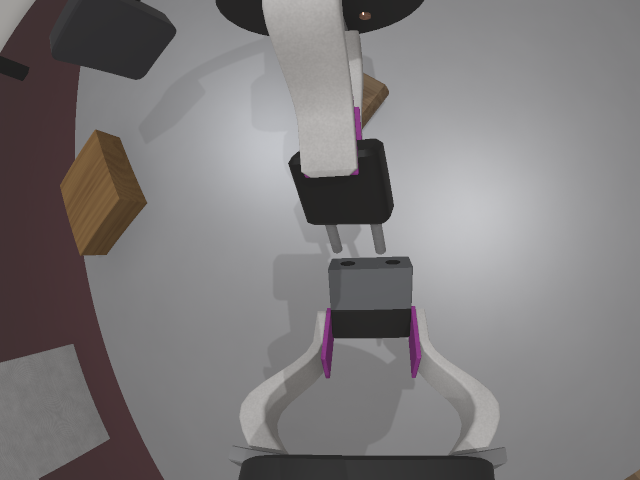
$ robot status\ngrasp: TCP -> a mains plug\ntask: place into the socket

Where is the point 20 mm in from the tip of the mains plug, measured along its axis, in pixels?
(349, 209)
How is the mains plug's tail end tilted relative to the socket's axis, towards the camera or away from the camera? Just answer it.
Towards
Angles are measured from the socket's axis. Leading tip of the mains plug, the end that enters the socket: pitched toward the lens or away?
Away
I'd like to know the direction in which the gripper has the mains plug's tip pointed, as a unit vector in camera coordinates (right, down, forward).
[0.26, 0.81, 0.53]
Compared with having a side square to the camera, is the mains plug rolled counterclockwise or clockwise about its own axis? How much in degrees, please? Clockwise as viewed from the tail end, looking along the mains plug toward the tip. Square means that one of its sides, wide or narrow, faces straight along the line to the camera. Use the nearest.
23.7° clockwise
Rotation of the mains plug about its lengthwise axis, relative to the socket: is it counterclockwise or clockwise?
Clockwise
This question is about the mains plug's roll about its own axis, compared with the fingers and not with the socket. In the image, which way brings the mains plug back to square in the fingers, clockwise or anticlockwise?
anticlockwise
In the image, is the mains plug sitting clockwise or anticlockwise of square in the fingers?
clockwise
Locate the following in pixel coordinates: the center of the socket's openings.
(370, 262)
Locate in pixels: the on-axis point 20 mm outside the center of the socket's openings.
(368, 215)
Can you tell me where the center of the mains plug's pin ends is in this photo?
(358, 251)
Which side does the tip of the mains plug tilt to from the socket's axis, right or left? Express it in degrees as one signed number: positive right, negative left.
+8.4
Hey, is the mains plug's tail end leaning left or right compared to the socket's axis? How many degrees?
8.4° left
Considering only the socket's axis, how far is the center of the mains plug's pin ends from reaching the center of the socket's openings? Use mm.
5.2 mm
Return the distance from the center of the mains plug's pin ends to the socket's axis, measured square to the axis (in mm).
4.6
